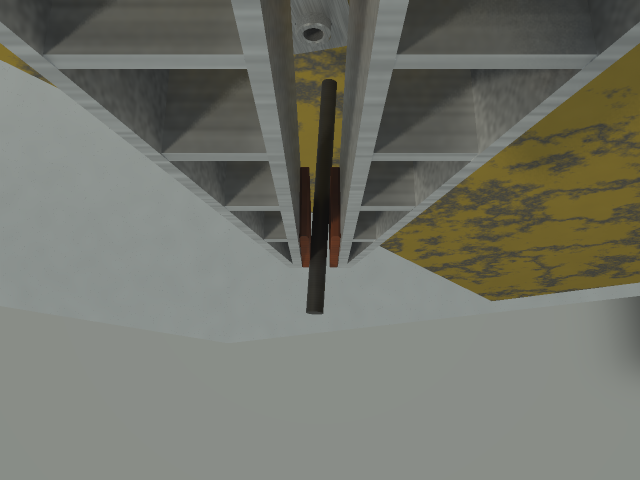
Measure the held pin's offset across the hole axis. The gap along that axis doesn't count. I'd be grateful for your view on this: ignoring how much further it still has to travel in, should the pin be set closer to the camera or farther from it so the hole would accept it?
closer

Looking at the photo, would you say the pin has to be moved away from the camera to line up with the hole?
No

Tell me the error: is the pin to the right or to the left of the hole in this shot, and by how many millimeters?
To the right, 4 millimeters

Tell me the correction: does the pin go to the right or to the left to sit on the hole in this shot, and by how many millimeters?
To the left, 4 millimeters

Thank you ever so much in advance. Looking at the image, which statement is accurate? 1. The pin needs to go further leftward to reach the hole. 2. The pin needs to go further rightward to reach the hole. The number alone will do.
1

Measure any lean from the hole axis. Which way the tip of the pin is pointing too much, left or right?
It points too much to the right.

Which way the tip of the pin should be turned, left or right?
It should be turned to the left.
